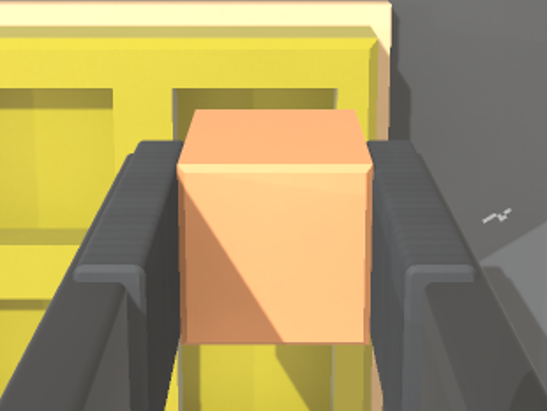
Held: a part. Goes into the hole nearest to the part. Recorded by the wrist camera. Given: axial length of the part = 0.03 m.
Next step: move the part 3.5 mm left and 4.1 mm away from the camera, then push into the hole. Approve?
Yes. It's already straight, so go ahead.
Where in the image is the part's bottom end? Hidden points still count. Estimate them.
(275, 183)
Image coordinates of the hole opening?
(255, 167)
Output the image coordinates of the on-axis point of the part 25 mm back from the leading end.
(275, 244)
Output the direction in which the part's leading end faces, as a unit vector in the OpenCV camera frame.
[0.00, -0.18, 0.98]
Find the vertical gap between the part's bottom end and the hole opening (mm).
20.3 mm
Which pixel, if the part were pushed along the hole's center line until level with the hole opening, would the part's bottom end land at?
(275, 146)
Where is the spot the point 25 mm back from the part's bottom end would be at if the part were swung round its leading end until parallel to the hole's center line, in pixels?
(275, 244)
